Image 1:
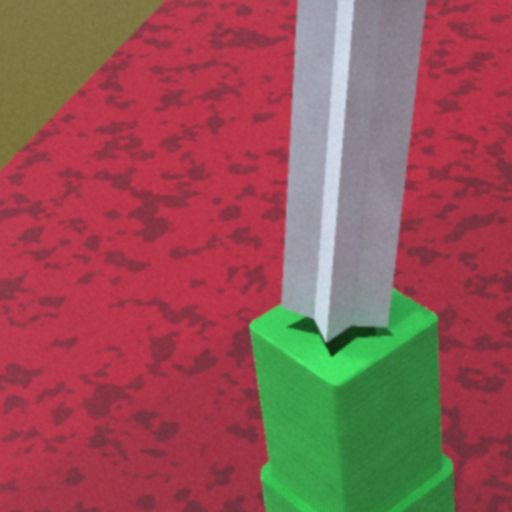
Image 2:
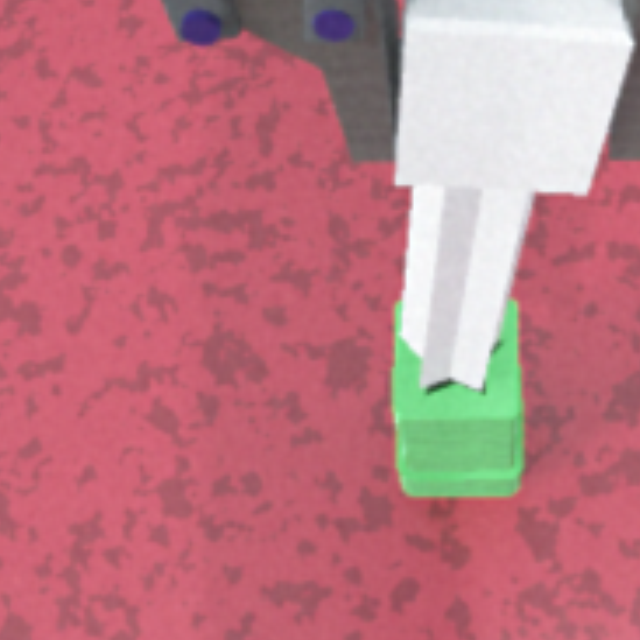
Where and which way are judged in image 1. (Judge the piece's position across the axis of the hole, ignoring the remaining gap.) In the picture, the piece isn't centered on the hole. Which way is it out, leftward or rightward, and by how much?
Leftward, 0.7 mm
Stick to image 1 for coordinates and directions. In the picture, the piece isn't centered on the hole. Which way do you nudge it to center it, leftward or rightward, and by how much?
Rightward, 0.7 mm
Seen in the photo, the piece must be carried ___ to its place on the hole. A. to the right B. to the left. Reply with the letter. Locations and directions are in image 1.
A
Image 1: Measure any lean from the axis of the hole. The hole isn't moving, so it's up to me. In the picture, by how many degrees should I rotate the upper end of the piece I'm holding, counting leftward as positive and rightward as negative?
8°
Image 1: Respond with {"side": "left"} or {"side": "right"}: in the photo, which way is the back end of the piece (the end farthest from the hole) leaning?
{"side": "right"}
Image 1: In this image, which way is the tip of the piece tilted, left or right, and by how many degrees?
Left, 8 degrees
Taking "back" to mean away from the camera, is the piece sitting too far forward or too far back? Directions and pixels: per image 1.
too far back
